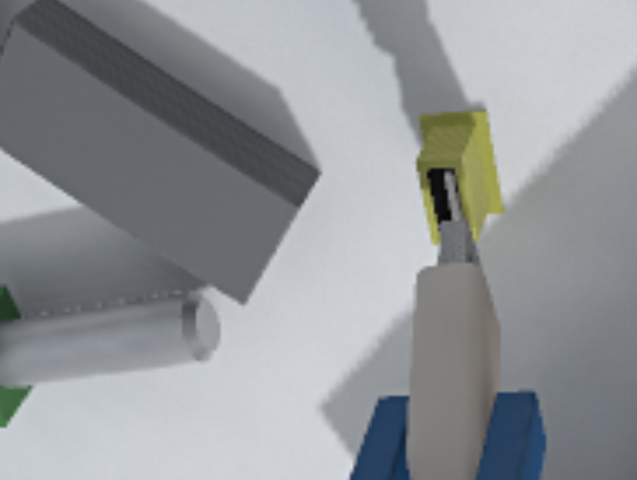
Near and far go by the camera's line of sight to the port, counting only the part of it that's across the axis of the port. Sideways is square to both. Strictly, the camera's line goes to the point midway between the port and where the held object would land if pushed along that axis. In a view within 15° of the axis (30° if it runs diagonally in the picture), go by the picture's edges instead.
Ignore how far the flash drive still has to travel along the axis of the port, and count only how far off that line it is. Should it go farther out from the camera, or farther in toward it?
Farther in toward the camera, 2.7 mm.

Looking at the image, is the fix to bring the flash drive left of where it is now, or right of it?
The fix is to bring it left.

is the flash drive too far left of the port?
no

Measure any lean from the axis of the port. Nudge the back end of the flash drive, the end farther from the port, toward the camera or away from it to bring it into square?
Toward the camera

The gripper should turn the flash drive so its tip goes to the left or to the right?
So the tip goes to the right.
